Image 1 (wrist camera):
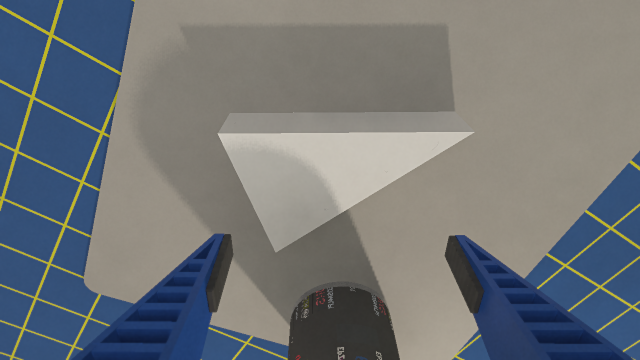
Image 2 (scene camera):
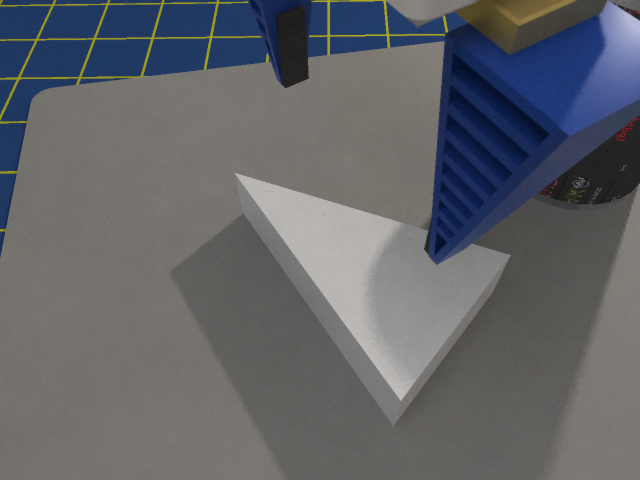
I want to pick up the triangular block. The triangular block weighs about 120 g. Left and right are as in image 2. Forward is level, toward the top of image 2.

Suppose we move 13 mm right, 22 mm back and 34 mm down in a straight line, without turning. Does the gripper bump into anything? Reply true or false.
false
